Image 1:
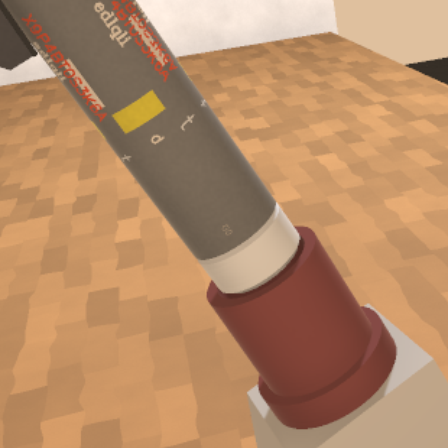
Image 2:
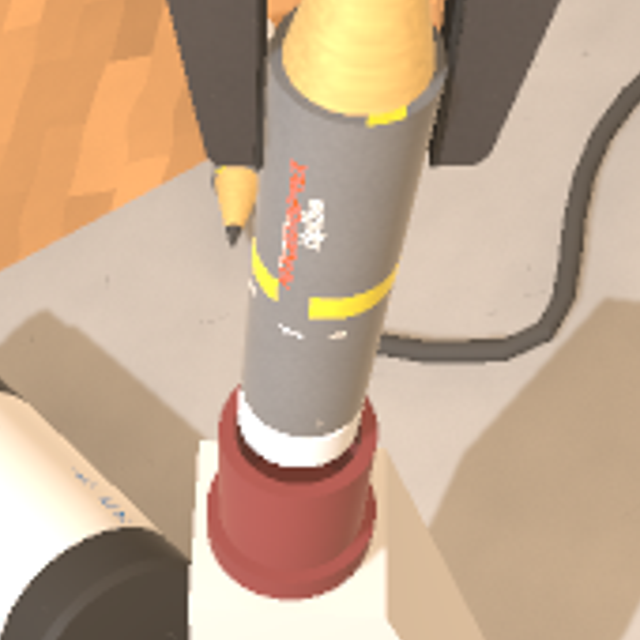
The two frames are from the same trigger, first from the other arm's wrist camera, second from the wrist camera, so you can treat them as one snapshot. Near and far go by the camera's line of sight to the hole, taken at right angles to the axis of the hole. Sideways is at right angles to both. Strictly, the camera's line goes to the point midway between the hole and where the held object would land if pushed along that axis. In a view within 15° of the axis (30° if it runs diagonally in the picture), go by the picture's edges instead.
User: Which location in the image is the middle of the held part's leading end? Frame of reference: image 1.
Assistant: (262, 264)
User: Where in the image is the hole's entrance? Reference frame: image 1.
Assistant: (260, 265)
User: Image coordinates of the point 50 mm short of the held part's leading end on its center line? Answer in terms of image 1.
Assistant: (83, 21)
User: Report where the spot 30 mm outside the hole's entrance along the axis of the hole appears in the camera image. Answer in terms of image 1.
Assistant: (167, 124)
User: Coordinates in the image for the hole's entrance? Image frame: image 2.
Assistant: (298, 429)
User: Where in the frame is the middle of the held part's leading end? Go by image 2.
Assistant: (297, 418)
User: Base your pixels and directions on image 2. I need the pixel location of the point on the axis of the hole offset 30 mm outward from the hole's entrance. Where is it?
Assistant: (311, 284)
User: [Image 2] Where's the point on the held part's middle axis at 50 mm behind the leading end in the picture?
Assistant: (342, 151)
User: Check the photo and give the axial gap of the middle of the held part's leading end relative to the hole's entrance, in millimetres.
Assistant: 0.5 mm
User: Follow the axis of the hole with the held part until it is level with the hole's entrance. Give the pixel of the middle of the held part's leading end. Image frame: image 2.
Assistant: (297, 420)
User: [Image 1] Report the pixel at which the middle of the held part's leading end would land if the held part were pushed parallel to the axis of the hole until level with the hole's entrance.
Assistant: (263, 267)
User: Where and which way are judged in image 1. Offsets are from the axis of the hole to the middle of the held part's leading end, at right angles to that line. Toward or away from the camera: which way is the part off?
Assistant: Toward the camera
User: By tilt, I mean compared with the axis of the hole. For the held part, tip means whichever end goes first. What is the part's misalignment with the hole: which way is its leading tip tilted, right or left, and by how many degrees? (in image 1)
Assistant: Right, 2 degrees
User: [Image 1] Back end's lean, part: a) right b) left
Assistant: b
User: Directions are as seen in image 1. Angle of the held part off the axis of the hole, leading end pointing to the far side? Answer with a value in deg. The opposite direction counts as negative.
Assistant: -1
